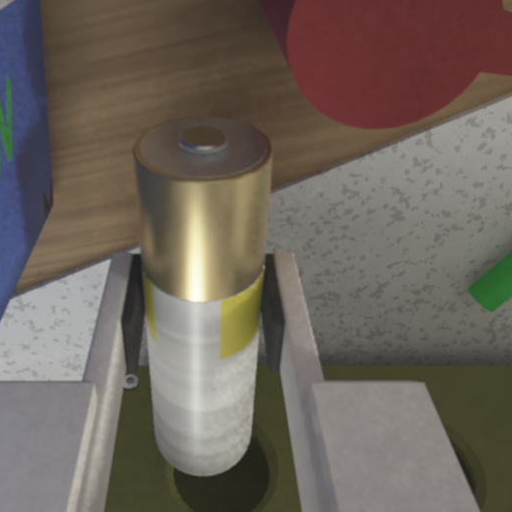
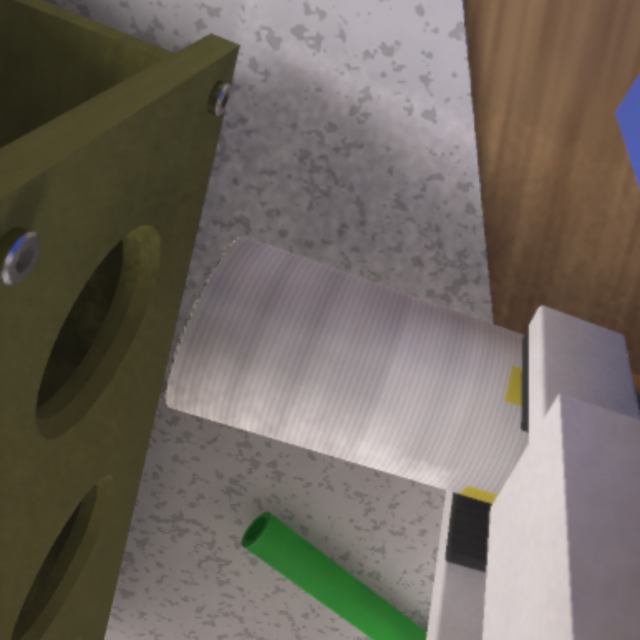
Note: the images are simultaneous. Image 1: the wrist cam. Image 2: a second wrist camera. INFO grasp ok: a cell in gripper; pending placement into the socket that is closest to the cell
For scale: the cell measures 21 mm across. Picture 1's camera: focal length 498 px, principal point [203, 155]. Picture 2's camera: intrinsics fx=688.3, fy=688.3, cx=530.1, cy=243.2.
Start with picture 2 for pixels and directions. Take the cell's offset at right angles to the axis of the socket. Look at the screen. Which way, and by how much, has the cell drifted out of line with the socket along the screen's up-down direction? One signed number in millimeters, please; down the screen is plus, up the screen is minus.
-4.5 mm

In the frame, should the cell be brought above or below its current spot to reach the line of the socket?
Below

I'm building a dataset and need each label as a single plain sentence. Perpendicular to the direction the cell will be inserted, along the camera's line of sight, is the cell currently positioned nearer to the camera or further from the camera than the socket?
It is positioned nearer to the camera.

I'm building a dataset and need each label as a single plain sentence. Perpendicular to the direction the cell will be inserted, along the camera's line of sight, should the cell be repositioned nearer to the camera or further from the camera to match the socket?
It should be repositioned further from the camera.
